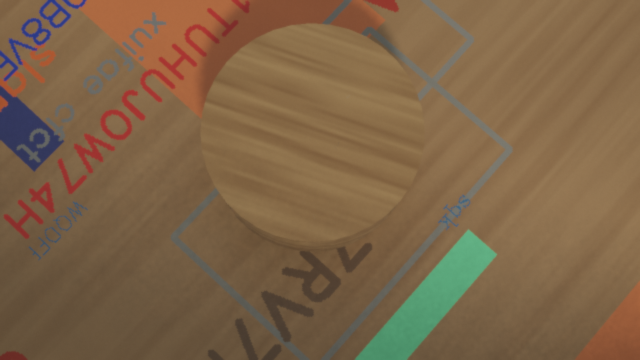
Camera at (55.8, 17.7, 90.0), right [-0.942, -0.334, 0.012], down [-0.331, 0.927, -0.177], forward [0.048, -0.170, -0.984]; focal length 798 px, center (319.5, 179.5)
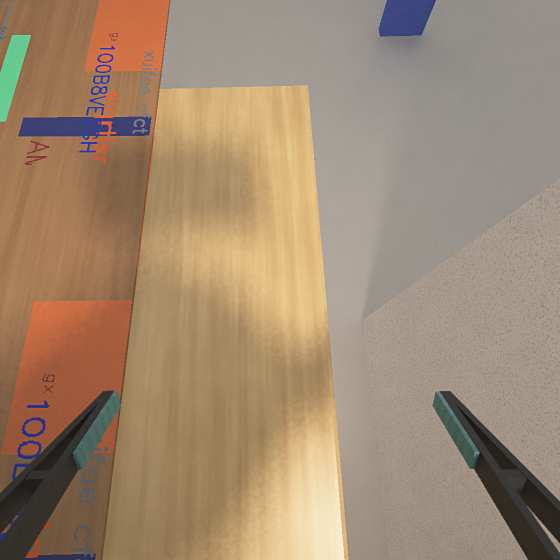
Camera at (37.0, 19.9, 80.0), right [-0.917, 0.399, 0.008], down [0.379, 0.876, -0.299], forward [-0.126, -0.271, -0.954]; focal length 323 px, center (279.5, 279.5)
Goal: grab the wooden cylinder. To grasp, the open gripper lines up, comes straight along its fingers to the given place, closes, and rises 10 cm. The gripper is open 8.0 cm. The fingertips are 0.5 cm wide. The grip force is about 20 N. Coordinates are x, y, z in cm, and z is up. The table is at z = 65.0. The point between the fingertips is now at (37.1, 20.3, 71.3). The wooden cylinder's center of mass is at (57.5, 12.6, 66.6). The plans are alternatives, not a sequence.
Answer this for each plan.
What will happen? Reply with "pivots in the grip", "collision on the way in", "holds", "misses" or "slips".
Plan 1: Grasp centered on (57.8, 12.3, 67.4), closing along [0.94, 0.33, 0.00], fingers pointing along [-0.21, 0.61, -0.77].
holds
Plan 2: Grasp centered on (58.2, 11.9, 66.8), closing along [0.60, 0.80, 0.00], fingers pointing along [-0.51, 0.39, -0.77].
holds
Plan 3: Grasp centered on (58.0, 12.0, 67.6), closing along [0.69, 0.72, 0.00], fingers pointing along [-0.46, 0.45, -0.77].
holds
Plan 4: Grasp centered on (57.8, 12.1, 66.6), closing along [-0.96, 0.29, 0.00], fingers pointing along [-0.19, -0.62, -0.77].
holds
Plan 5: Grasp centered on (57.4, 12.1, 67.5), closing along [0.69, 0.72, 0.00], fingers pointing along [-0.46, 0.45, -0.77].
holds
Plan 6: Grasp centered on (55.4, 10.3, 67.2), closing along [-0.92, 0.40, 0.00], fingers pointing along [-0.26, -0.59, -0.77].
slips
